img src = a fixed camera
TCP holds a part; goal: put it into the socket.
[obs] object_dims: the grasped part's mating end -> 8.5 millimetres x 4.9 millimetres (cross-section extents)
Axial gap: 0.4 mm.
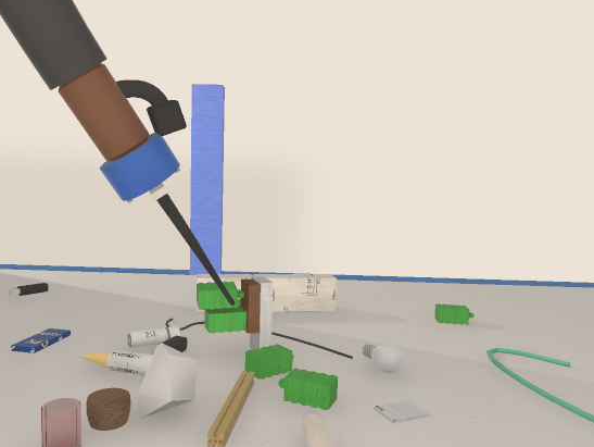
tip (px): [243, 293]
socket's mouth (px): [243, 293]
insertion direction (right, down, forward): [0.95, -0.01, 0.32]
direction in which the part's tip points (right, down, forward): [0.97, -0.02, 0.24]
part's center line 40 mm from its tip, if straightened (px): [201, 295]
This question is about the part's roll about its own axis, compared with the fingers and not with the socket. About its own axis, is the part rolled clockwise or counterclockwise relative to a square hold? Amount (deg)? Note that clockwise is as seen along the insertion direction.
Can't tell exactly from this view: probably between 19° clockwise and 37° counterclockwise. A closer look or another angle would help.
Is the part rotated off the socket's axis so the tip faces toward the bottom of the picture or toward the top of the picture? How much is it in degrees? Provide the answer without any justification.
0°
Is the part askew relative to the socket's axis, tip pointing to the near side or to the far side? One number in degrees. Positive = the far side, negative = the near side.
-5
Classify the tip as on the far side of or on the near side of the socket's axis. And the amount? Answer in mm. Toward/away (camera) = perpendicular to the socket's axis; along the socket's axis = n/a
Can't tell exactly from this view: probably between 14.0 mm to the near side and 2.0 mm to the far side. I'd look again from closer, or from another side.
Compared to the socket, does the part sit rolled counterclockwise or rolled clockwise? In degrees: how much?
Hard to tell from this view: probably between 57° clockwise and 1° clockwise. I'd look again from closer, or from another side.
